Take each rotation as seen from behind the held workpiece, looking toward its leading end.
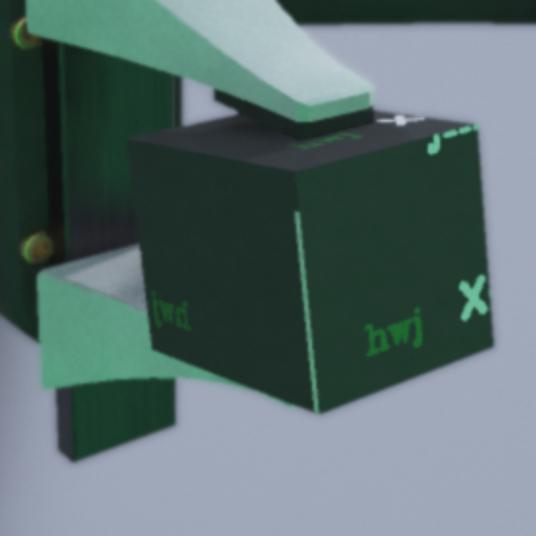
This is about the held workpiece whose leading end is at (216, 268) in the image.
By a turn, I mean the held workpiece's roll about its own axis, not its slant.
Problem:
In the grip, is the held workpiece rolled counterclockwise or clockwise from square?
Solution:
clockwise
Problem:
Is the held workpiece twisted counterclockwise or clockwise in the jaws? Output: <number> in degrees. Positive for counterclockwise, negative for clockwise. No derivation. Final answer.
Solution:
-11
